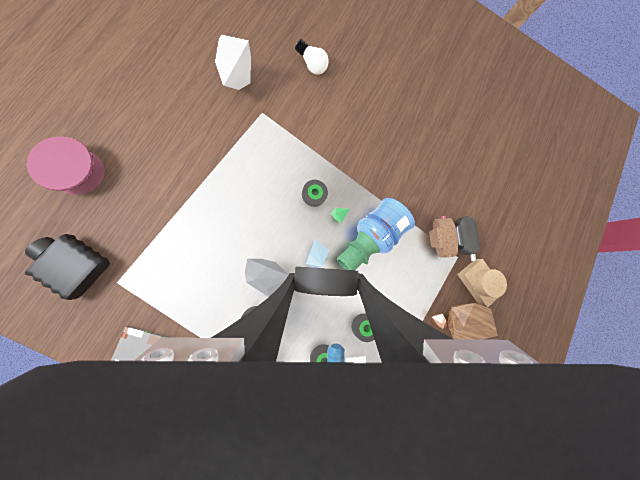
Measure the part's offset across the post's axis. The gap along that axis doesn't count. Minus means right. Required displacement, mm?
-6.8 mm

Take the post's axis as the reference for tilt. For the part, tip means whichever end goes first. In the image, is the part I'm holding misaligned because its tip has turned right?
No

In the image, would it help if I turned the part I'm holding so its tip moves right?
Yes

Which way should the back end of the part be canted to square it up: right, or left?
It should be canted left.

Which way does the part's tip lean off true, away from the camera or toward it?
Toward

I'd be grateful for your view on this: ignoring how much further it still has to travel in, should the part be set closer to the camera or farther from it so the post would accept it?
closer
